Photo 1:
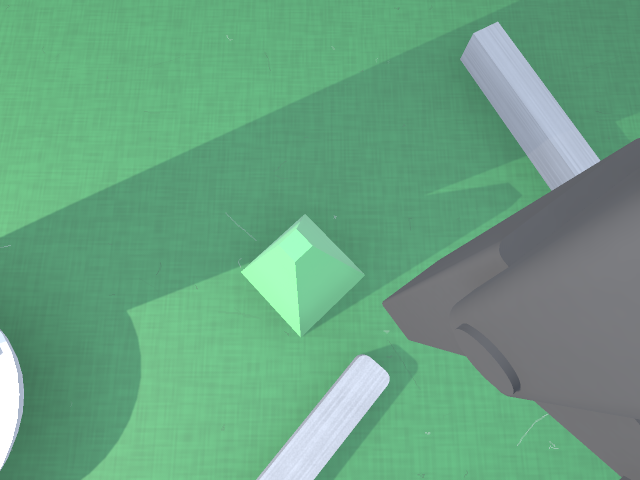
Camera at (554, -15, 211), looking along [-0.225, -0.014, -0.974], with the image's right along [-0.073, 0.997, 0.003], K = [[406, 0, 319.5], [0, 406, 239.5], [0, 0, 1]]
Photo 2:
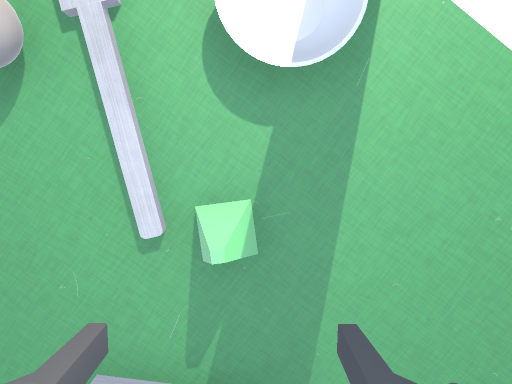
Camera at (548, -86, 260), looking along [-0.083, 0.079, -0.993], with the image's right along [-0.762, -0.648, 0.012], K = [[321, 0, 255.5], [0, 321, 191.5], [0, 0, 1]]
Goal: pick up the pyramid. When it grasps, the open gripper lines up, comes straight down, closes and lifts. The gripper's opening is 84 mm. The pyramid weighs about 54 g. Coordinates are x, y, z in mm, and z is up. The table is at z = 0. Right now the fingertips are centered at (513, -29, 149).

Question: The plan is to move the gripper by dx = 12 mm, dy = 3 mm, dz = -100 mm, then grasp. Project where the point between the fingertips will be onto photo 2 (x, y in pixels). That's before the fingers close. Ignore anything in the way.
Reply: (219, 246)

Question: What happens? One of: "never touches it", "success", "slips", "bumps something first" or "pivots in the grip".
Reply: success
